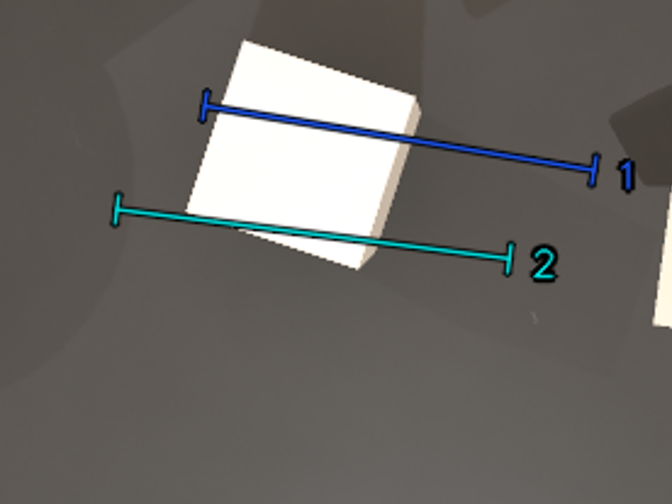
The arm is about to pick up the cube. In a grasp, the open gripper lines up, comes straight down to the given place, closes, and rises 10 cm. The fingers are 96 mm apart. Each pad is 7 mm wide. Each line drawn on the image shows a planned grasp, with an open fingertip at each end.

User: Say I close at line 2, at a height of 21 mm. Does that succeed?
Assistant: Yes
